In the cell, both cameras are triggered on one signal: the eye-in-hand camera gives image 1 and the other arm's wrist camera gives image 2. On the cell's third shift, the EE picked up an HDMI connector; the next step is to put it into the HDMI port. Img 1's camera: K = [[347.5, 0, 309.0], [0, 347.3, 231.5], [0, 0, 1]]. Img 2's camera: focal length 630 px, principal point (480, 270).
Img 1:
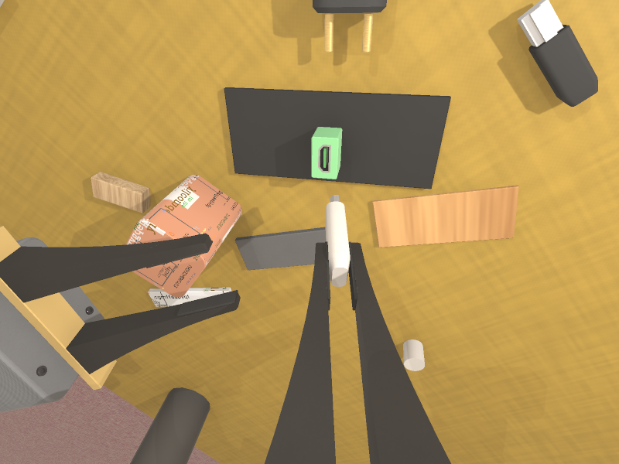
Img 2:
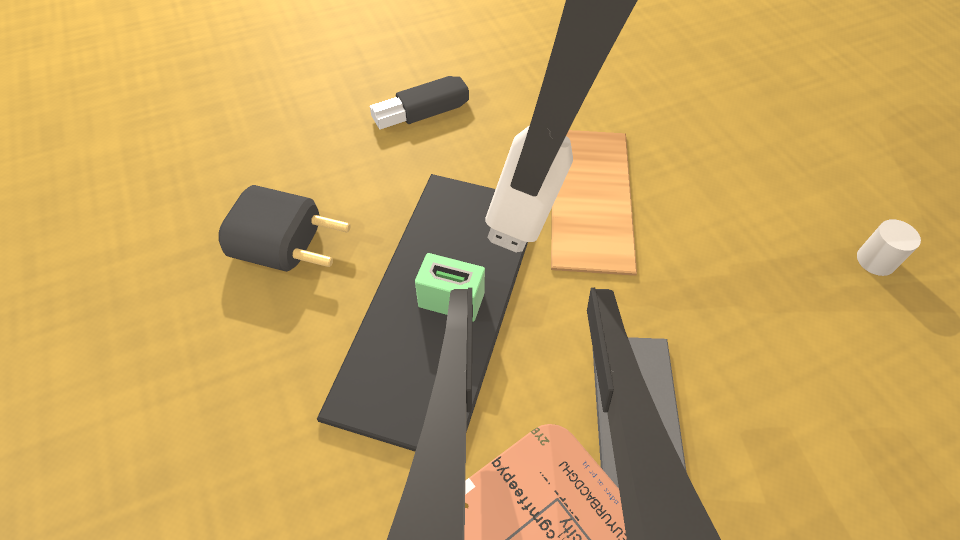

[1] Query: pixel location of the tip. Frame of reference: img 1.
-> (333, 204)

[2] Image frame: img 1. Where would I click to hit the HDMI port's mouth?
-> (324, 158)

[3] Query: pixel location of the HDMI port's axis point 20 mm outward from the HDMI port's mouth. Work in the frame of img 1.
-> (318, 173)

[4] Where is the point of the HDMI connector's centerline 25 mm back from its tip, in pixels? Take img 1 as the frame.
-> (336, 236)

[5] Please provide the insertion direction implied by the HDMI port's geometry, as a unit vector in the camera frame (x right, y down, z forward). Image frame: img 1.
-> [0.18, -0.54, 0.82]

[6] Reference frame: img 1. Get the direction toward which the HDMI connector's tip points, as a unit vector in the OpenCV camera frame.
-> [0.00, -0.70, 0.71]

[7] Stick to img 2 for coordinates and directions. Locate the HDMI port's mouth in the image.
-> (450, 274)

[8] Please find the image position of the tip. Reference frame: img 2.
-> (505, 243)

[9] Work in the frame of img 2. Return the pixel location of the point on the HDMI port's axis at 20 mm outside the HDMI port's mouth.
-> (448, 243)

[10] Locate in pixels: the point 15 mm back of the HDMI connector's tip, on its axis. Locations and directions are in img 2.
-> (516, 215)

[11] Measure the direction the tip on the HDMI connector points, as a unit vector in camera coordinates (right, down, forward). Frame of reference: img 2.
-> [-0.24, 0.64, 0.73]

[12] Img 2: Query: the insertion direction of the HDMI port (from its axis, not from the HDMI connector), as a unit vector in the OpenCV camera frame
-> [-0.01, 0.56, 0.83]

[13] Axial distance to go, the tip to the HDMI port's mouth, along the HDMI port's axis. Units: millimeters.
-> 17 mm

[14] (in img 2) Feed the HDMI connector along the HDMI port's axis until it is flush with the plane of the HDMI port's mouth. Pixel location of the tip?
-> (503, 269)

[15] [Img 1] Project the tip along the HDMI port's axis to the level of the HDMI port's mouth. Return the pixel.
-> (337, 190)

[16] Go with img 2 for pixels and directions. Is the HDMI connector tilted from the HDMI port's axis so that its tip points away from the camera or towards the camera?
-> Towards

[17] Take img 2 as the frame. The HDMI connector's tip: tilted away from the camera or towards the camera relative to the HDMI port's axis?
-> Towards

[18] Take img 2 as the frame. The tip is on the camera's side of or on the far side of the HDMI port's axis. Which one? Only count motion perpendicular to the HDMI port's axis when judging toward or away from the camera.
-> Far side

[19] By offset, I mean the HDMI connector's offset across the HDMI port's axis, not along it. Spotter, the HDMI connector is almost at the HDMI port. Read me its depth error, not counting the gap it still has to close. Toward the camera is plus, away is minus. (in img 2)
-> -2 mm

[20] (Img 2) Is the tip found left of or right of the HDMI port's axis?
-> Right

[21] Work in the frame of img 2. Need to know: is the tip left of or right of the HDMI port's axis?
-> Right

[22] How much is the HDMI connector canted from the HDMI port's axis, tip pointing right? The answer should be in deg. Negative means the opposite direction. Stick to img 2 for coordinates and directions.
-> -13

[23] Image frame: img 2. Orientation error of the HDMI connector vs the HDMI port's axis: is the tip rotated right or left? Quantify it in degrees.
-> 13 degrees left

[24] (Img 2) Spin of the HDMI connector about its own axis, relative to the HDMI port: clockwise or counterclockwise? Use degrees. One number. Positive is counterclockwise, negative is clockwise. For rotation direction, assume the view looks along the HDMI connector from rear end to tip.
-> -1

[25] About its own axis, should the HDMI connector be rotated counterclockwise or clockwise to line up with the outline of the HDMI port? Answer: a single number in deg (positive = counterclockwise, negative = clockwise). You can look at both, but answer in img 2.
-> 1
